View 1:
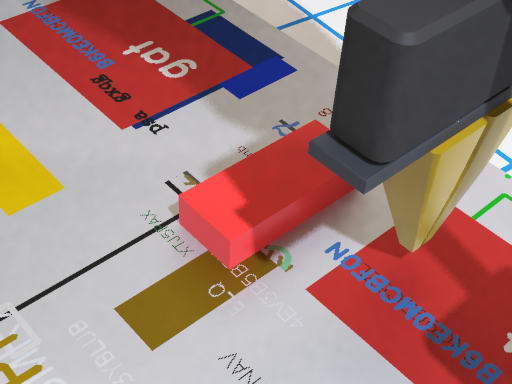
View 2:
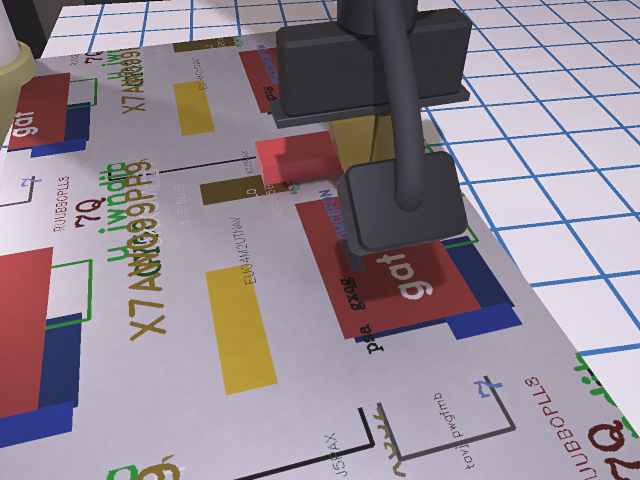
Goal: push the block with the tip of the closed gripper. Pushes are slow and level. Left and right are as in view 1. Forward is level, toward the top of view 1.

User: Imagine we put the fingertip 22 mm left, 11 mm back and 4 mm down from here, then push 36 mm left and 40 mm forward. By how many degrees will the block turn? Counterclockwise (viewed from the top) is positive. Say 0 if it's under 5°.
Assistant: 0
